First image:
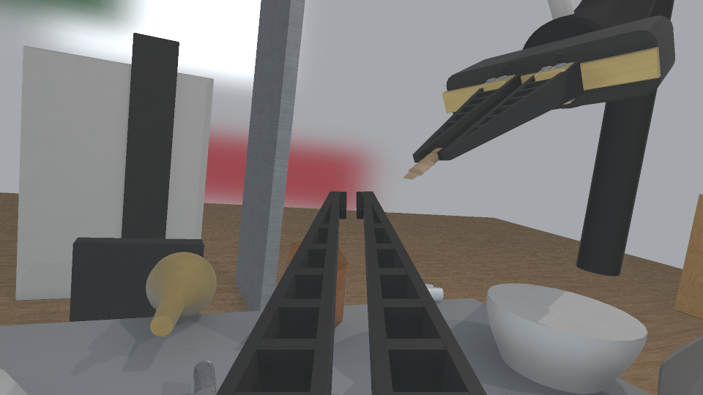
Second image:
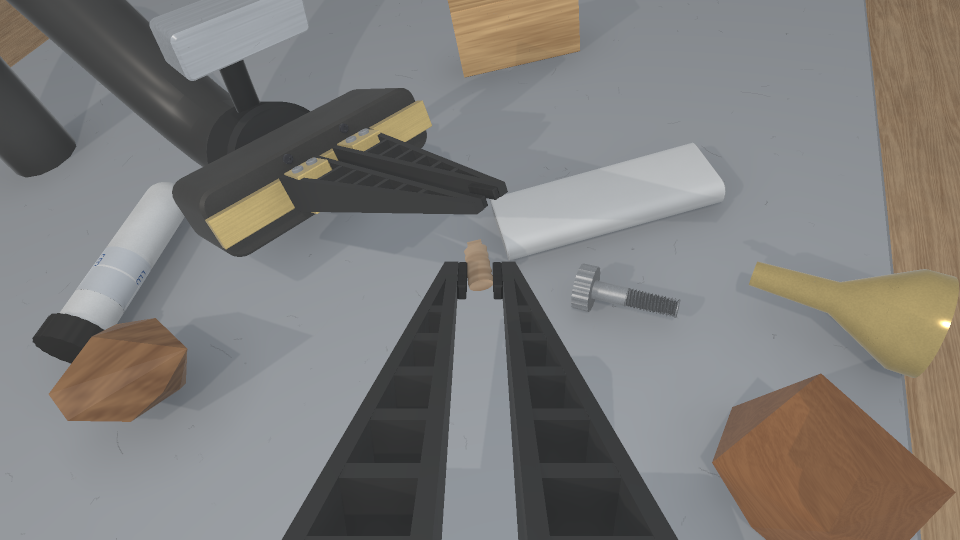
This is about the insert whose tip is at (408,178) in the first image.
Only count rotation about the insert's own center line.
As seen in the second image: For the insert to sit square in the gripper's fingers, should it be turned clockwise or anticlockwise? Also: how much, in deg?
13 degrees clockwise
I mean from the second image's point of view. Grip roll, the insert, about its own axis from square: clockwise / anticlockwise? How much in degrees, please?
13 degrees anticlockwise
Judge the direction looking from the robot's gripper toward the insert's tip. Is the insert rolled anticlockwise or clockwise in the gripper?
anticlockwise
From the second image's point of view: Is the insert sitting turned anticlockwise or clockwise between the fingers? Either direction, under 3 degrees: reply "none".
anticlockwise
